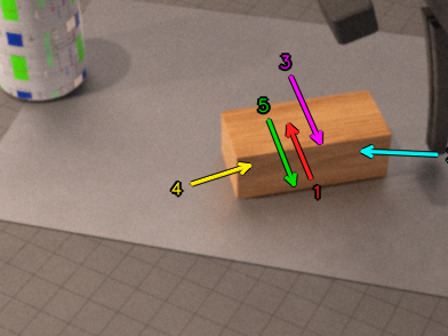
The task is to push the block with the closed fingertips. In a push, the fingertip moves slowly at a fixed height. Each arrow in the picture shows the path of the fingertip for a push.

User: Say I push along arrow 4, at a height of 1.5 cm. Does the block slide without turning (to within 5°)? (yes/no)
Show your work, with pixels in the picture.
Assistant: The push goes from (192, 183) to (249, 165).
In the picture, it goes mostly right.
The center of mass is at (304, 143). Projected to the push's height, it's at (303, 148).
The push's line passes through the center of mass.
Pushing right, through the center of mass, slides it with almost no turn.
Answer: yes
